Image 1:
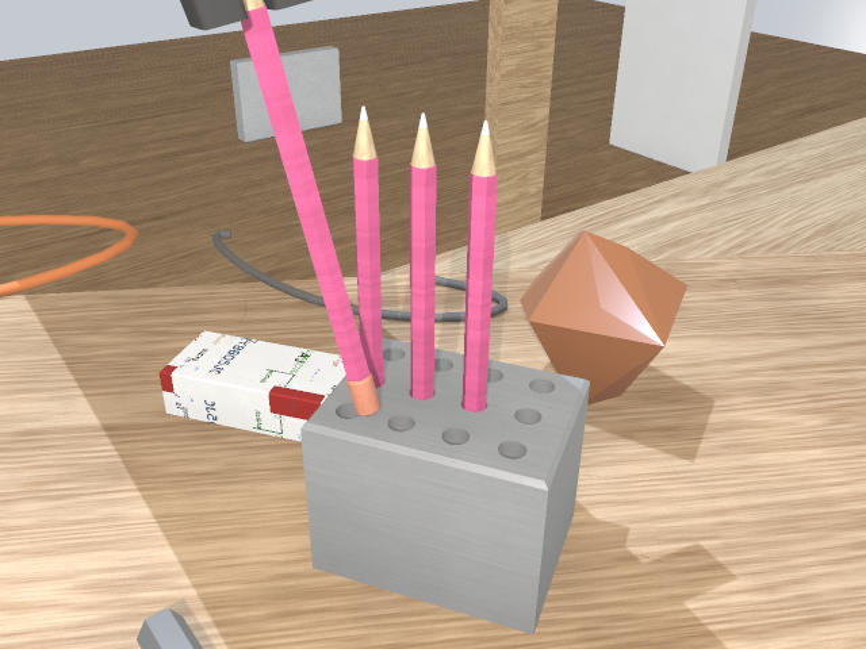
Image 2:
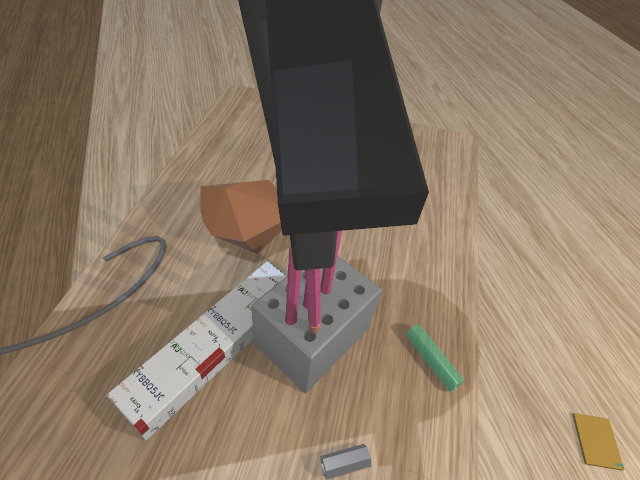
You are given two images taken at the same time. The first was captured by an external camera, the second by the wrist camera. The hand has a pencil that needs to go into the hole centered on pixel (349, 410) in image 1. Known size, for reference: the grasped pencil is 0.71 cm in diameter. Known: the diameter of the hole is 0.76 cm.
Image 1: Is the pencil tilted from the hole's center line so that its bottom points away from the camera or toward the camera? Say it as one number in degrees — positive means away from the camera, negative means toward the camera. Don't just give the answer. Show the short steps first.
If it were straight, the pencil would be seen about 54° from end-on
It's seen about 56° from end-on
Its rear end leans 56 - 54 = 2° away from the camera, so its bottom points toward the camera
So: -2
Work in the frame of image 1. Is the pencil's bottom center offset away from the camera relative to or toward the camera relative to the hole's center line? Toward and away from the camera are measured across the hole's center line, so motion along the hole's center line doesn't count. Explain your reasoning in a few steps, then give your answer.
Image 1: bottom at (368, 410), hole at (349, 410)
Image 2: bottom at (314, 328), hole at (309, 335)
Let g be the gap along the axis, d the offset away from image 1's camera, and s the offset to the right in image 1
s ≈ 5.4 mm
In image 1 it looks -0.3 mm out along the axis: 0.81 g + 0.59 d - 0.01 s = -0.3
In image 2 it looks 2.2 mm across the axis (right is positive): -0.99 d + 0.17 s = 2.2
Solving: g = 0.6 mm, d = -1.3 mm
So: toward
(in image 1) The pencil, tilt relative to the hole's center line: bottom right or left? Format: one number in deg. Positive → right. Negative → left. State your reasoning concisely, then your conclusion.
Bottom at (368, 410)
50 mm back along its center line: (322, 249)
If it were straight, that would be at (362, 247)
The difference has a component of 41.1 px left
At about 4.05 px/mm, that's 41.1 / 4.05 = 10.1 mm
Its rear end leans asin(10.1 / 50) = 12° that way, so its bottom points right
So: 12
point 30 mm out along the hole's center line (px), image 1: (344, 317)
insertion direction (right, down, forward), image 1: [-0.01, 0.86, 0.51]
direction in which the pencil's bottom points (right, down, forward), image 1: [0.20, 0.85, 0.49]
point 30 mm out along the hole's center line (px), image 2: (313, 309)
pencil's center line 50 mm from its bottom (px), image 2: (313, 296)
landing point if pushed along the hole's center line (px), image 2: (314, 328)
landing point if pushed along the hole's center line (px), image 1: (368, 412)
